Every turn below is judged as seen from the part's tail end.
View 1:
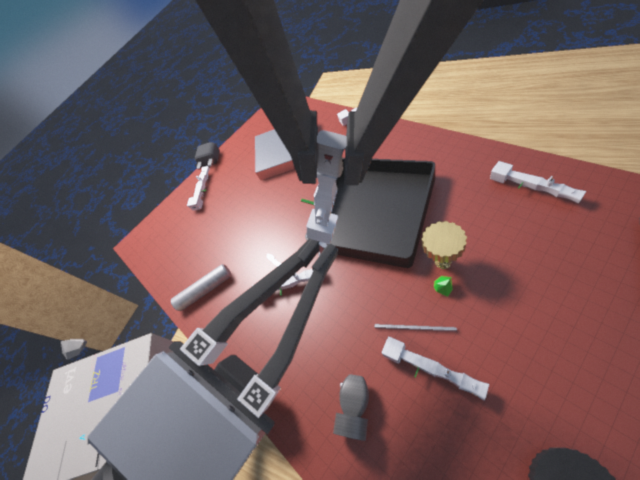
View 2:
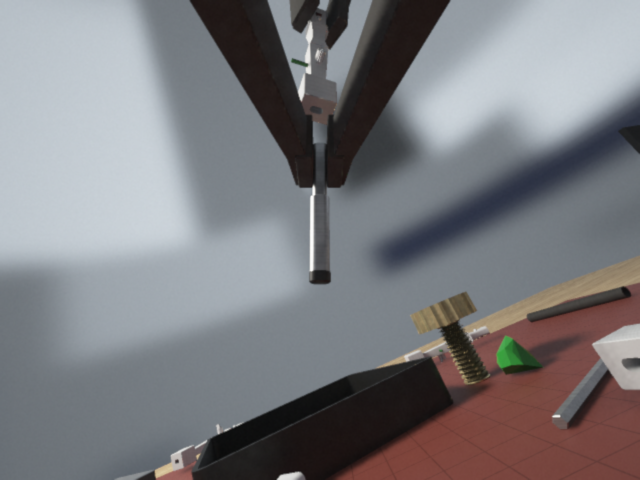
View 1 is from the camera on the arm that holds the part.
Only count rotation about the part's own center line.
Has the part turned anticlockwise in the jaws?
No
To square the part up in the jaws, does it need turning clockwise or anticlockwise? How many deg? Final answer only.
14.4° anticlockwise
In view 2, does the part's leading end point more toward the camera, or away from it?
Toward
